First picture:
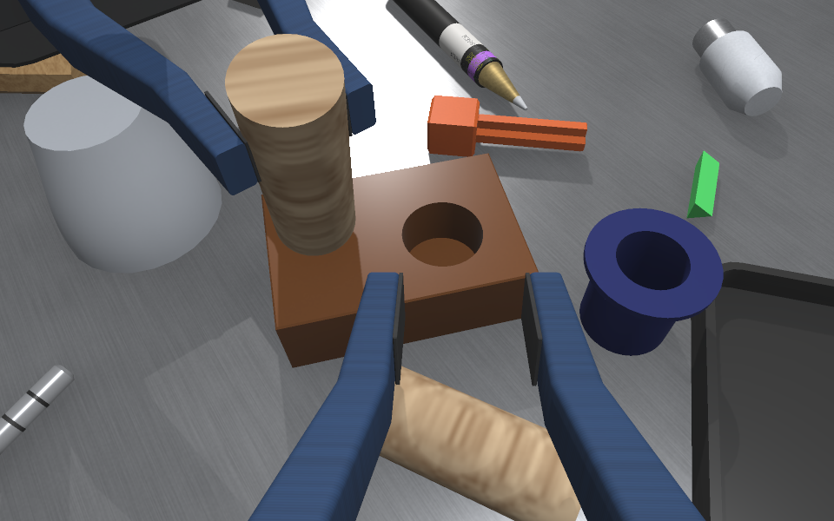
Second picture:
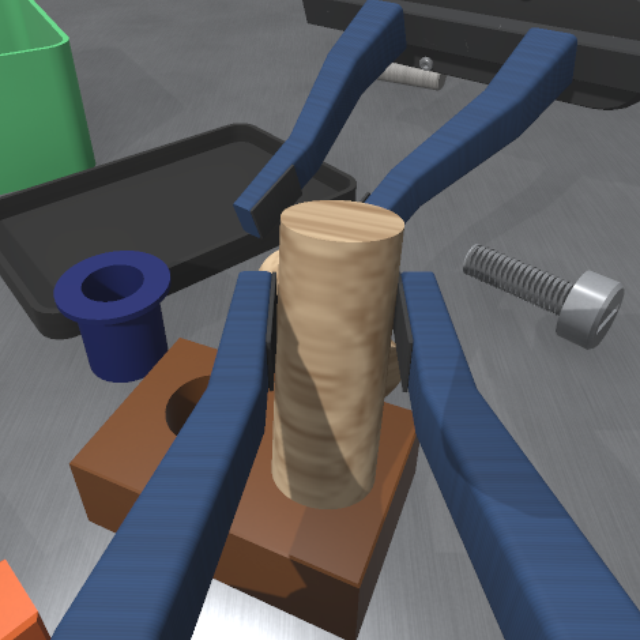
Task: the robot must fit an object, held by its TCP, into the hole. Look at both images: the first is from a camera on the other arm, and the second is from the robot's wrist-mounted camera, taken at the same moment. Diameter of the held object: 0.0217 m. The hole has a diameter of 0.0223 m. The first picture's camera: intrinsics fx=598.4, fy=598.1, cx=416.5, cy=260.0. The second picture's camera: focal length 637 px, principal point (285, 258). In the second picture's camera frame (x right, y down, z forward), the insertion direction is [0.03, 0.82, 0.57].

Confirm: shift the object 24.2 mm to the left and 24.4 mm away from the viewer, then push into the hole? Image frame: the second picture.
No. Swing the object's back end 4.5° to the left and 11.4° toward the viewer, pivoting on its leading end. Then make that move, and slide it straight in.
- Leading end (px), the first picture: (315, 219)
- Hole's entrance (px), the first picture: (442, 233)
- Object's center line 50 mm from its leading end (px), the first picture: (289, 99)
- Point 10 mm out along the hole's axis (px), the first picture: (442, 209)
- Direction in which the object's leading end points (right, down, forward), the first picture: [-0.06, 0.40, 0.91]
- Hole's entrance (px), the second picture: (211, 407)
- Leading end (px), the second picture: (323, 470)
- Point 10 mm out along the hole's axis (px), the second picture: (207, 378)
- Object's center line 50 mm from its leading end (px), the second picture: (339, 250)
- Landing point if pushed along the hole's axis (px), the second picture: (323, 485)
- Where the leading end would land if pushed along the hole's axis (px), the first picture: (318, 230)

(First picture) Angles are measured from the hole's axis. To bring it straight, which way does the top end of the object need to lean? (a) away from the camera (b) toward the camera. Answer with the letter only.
a

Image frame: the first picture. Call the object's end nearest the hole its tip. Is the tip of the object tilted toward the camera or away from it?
away
